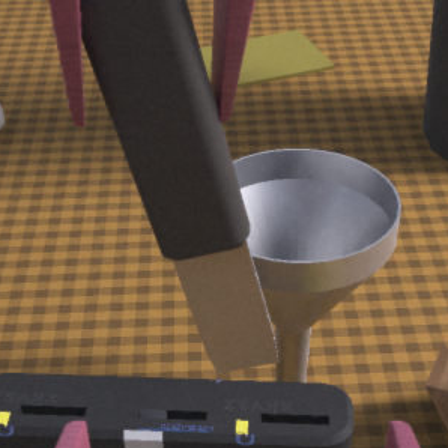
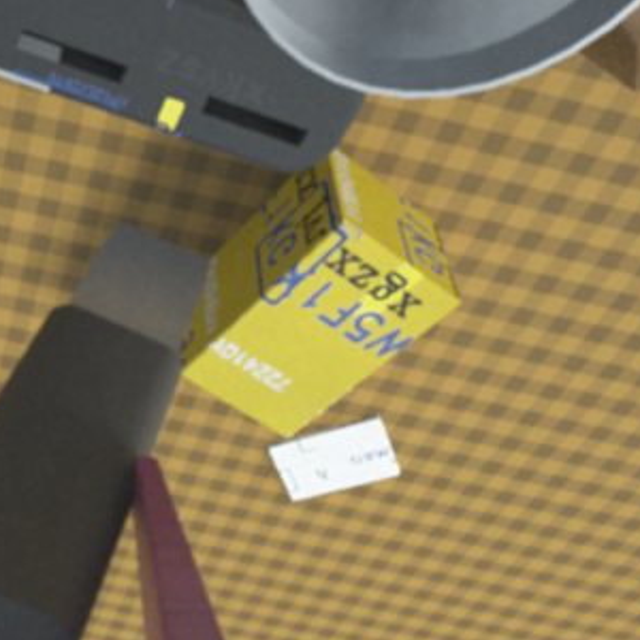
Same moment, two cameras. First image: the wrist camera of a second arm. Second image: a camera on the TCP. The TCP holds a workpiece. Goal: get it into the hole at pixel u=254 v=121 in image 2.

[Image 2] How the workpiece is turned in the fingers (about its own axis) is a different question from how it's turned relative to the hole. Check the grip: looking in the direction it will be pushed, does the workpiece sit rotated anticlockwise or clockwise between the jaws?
It sits rotated clockwise between the jaws.

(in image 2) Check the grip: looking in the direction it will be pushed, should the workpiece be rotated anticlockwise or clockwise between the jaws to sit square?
It should be rotated anticlockwise between the jaws.

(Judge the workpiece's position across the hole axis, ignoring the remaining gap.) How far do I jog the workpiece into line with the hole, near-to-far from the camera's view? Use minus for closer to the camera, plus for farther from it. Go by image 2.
-3.8 mm

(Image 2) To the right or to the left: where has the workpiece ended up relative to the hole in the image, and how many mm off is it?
To the left, 15.9 mm

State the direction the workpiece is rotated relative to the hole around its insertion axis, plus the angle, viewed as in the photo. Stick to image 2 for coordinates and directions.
counterclockwise, 2°

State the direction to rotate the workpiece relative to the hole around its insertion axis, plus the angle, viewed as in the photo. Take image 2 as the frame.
clockwise, 2°

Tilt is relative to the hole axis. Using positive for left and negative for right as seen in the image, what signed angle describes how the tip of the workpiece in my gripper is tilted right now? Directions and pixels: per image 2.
-11°

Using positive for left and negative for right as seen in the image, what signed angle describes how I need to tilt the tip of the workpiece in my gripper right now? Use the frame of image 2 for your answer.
11°

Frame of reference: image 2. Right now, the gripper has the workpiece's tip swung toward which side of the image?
Right

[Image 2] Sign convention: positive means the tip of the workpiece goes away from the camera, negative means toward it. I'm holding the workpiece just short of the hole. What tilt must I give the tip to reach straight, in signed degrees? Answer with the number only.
-10

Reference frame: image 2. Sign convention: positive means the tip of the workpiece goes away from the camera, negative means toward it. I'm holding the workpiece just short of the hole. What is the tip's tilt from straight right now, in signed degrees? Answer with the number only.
10

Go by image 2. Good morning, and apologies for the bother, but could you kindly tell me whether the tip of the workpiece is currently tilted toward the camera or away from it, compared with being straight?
Away
